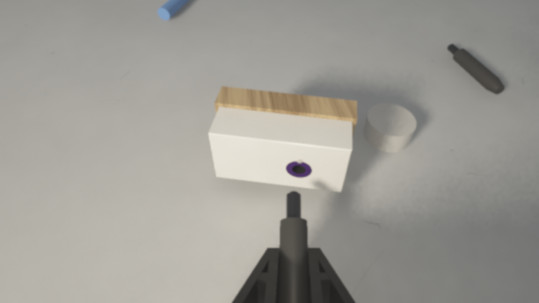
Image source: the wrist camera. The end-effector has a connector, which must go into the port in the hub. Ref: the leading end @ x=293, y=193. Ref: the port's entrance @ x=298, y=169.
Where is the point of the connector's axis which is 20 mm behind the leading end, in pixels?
x=293, y=247
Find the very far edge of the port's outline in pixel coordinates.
x=298, y=173
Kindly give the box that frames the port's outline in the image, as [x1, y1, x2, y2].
[291, 165, 305, 173]
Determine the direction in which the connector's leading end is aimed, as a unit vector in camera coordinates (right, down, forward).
[0.00, -0.83, 0.56]
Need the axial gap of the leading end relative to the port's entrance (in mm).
12.3
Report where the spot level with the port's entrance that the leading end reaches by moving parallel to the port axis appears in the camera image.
x=297, y=167
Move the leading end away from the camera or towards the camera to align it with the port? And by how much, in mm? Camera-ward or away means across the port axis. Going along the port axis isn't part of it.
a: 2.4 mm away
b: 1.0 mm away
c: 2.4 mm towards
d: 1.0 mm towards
b
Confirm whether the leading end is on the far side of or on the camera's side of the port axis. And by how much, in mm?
1.0 mm to the camera's side
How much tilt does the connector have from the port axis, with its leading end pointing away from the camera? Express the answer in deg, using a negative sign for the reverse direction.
-11.4
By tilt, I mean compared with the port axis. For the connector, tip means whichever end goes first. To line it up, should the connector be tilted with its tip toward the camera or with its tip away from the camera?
Tilt it 11.4° with its tip away from the camera.
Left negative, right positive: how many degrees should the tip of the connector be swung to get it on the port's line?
7.4°
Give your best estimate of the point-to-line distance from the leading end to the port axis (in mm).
1.3
